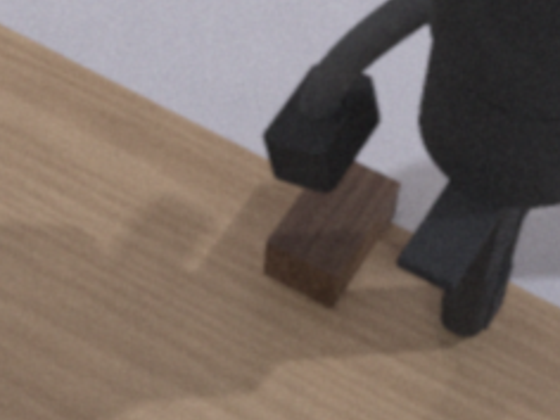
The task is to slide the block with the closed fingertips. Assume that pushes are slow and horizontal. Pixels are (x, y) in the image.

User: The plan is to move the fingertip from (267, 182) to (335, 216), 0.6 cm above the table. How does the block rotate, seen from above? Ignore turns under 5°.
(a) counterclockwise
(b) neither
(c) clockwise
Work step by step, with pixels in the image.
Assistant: In the image, it goes mostly right.
The center of mass is at (332, 228). Projected to the push's height, it's at (330, 236).
The push's line passes above the center of mass.
Pushing right, above the center of mass, turns it clockwise.
Answer: c
